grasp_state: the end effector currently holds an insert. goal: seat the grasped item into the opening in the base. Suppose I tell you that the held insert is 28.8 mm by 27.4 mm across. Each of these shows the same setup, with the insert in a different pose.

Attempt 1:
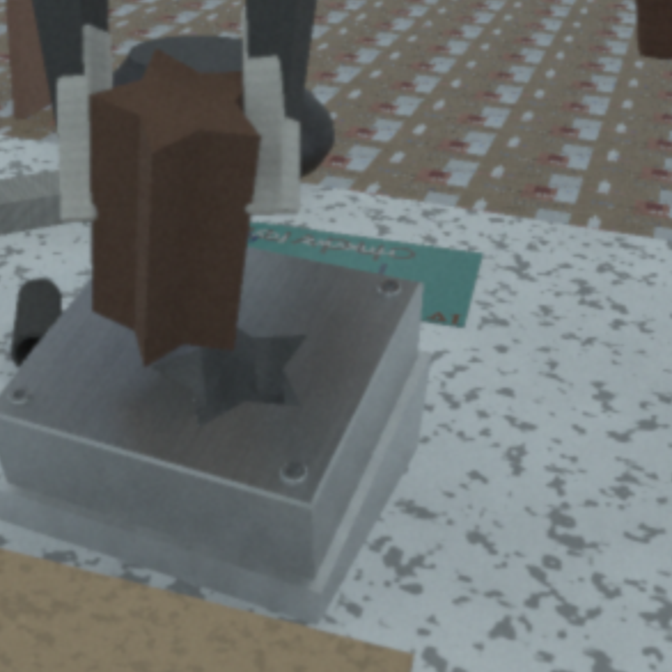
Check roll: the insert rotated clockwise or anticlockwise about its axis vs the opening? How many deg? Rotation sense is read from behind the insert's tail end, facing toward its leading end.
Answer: Anticlockwise, 7.1°
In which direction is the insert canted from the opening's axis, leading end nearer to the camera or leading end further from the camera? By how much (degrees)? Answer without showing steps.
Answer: Further, 4.7°
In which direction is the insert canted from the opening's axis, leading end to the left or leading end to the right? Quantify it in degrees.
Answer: Left, 8.6°
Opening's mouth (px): (234, 368)

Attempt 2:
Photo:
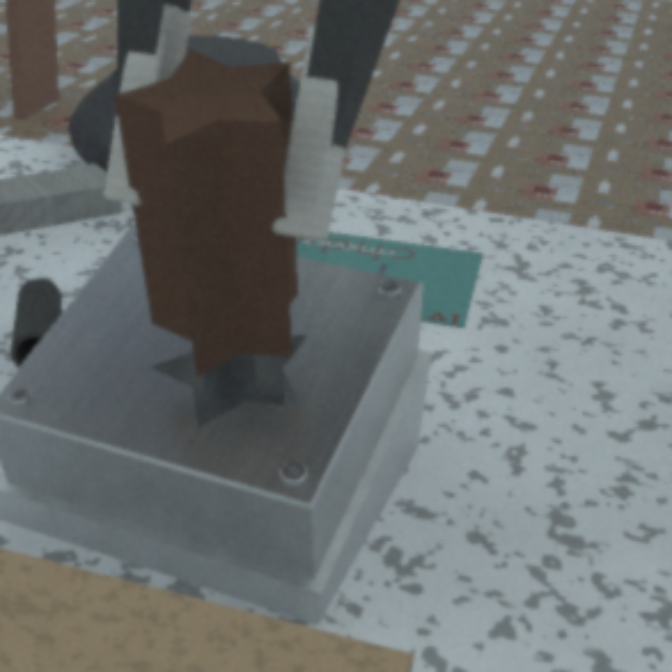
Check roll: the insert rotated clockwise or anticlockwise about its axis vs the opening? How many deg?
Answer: 0.0°
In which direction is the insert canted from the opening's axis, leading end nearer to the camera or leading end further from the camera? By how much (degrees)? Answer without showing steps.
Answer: 0.0°
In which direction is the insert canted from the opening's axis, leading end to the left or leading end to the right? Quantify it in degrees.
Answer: 0.0°
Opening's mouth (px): (234, 368)

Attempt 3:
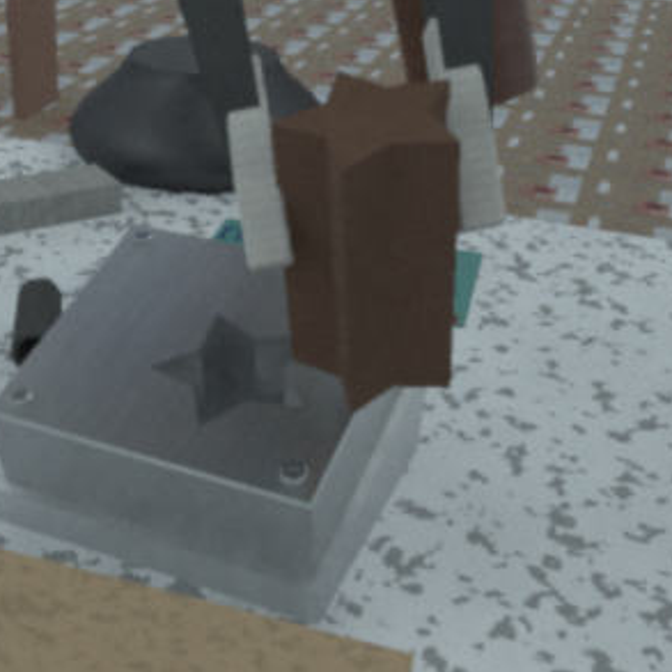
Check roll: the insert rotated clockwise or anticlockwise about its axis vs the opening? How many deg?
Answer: Anticlockwise, 2.7°
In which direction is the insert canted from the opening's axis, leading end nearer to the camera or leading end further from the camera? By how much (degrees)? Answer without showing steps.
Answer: Nearer, 1.0°
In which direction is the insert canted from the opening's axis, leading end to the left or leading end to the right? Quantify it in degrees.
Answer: Right, 2.2°
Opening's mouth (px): (234, 368)

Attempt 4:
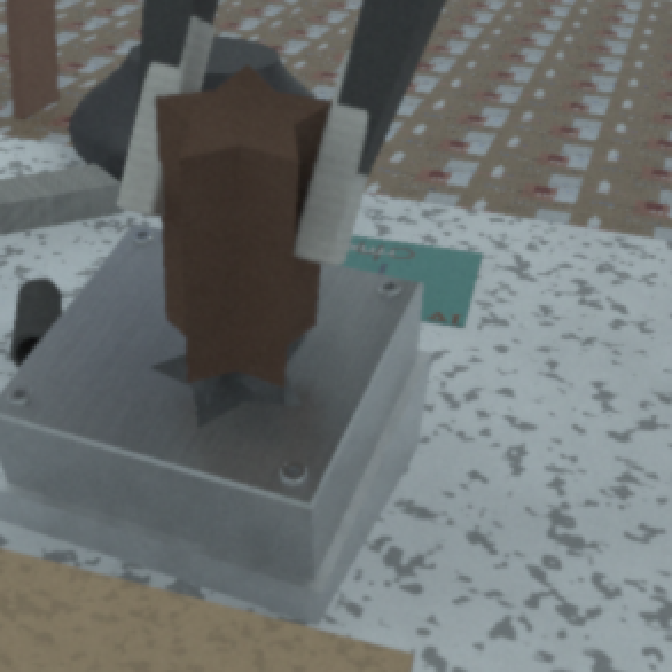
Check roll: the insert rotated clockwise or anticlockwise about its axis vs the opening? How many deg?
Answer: Clockwise, 15.6°
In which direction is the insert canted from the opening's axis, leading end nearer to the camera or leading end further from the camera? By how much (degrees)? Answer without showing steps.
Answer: Further, 1.9°
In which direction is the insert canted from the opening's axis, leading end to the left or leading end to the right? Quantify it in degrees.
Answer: Left, 4.4°
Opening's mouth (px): (234, 368)

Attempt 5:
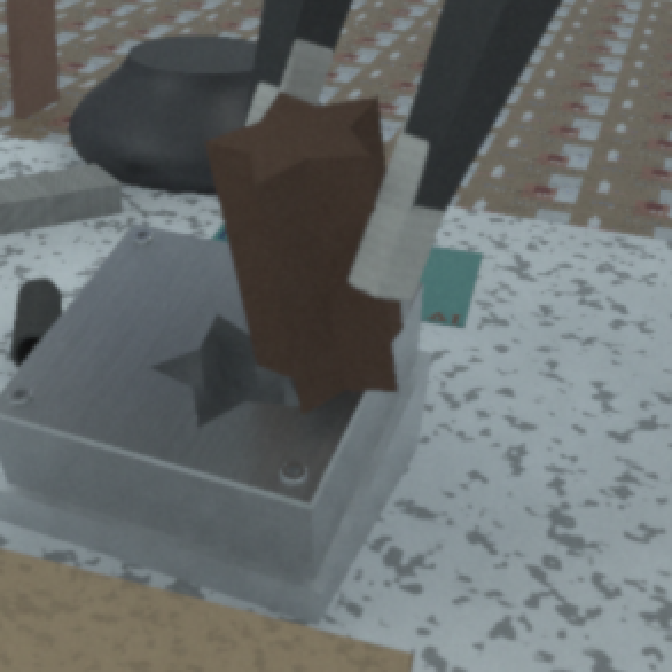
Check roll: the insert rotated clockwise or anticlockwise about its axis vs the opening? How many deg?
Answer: Clockwise, 3.2°
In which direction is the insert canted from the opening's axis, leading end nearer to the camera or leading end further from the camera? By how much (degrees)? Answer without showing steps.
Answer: Nearer, 2.9°
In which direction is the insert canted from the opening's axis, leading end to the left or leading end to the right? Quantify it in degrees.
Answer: Right, 6.7°
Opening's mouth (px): (234, 368)

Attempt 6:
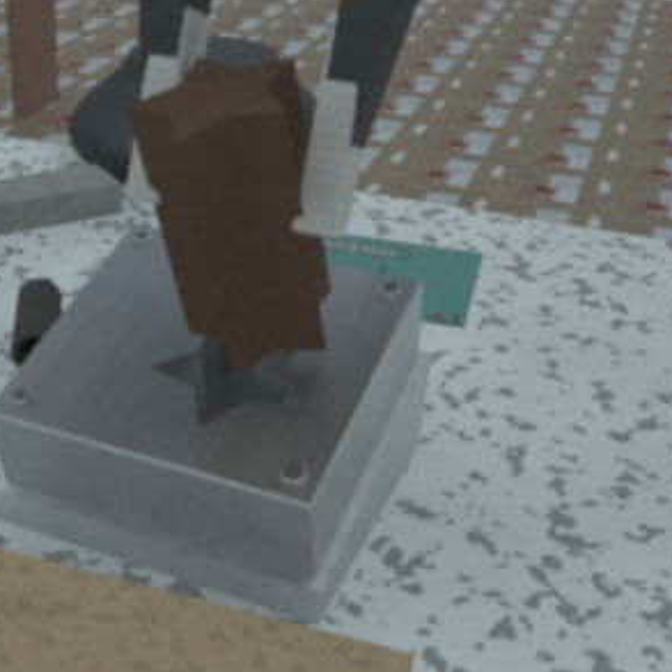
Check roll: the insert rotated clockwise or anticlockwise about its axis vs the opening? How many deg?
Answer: 0.0°
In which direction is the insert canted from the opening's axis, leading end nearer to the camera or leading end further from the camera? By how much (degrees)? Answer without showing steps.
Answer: Nearer, 3.2°
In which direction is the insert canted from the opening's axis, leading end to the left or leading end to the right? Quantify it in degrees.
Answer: Right, 6.5°
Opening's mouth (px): (234, 368)

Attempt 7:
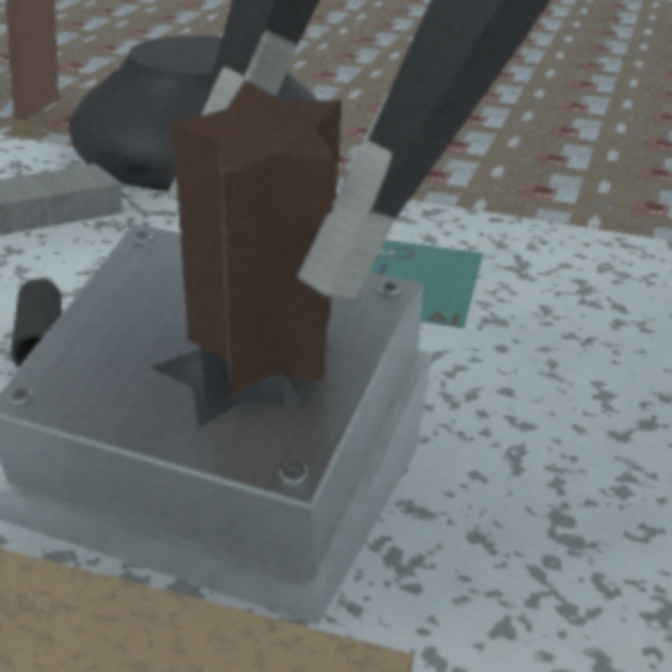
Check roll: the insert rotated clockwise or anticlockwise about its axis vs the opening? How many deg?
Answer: Clockwise, 1.3°
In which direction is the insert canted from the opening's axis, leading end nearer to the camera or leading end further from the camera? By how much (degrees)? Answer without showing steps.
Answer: Further, 0.6°
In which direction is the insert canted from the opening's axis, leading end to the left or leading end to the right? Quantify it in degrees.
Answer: Left, 2.6°
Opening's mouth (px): (234, 368)

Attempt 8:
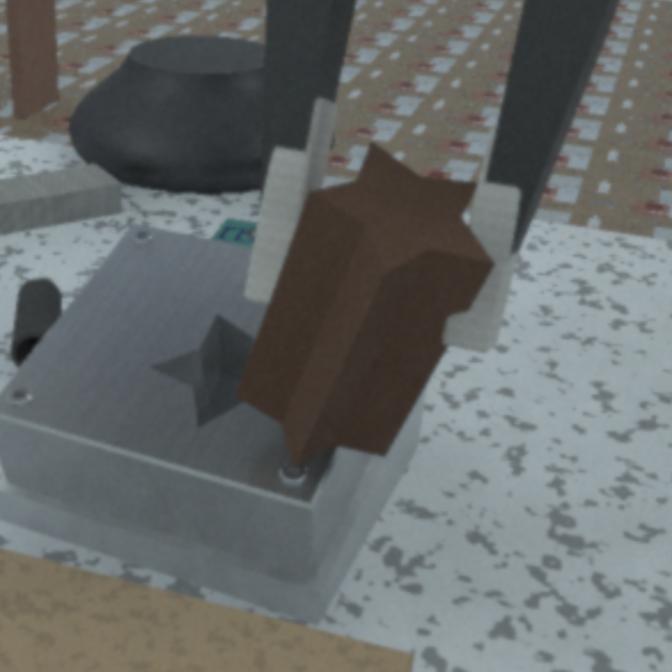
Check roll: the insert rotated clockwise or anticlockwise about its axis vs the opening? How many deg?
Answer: Anticlockwise, 5.6°
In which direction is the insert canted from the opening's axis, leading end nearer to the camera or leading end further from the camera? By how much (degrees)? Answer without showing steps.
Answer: Further, 6.4°
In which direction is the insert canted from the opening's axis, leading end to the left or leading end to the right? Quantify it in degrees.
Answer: Left, 16.5°
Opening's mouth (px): (234, 368)
